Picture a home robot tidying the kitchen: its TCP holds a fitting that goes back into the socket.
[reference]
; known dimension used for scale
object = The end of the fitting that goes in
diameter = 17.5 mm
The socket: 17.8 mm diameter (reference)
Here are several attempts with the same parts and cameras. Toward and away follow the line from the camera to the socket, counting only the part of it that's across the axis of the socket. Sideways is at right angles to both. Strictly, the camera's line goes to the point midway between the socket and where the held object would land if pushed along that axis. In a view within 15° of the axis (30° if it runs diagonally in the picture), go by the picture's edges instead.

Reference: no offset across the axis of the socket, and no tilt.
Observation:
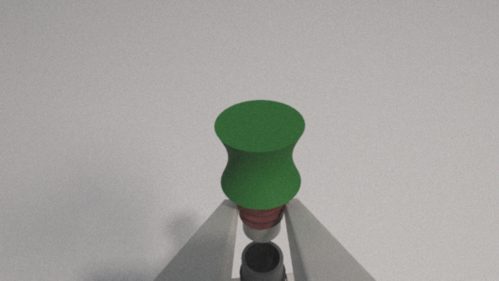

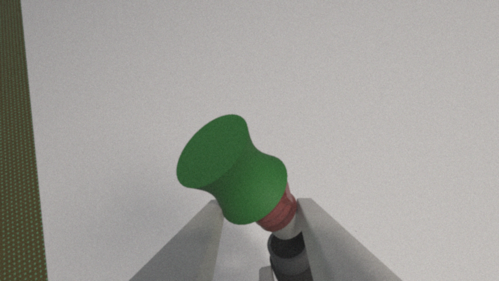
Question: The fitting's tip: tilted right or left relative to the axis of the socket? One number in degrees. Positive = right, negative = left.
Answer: 20
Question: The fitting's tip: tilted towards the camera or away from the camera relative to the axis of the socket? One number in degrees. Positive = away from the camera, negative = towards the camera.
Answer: 1

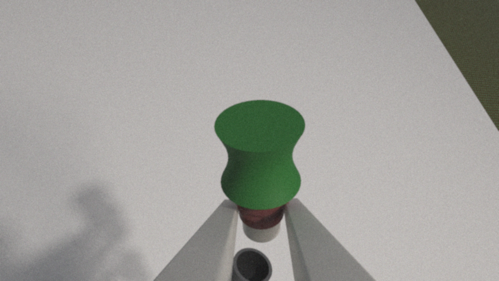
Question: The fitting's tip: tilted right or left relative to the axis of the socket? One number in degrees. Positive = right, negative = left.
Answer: 18

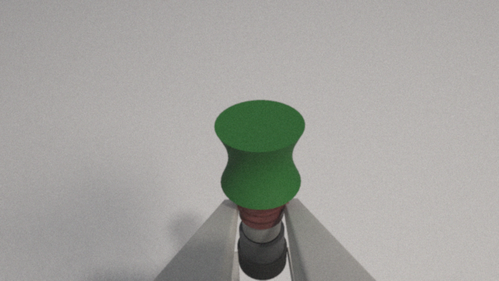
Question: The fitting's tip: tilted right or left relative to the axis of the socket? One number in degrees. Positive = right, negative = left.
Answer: 0
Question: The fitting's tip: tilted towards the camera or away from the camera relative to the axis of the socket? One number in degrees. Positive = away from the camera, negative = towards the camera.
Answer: 0

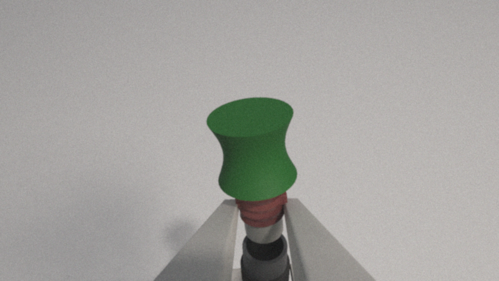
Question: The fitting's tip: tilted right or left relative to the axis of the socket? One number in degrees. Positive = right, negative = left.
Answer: 5
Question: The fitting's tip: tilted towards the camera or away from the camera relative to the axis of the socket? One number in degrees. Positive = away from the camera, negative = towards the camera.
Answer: -5

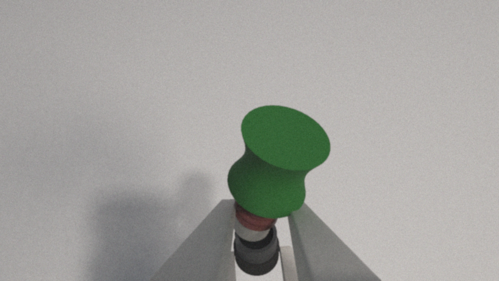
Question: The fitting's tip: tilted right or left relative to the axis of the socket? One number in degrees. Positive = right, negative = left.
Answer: -14
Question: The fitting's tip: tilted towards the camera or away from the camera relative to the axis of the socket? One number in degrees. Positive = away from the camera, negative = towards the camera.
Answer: -3
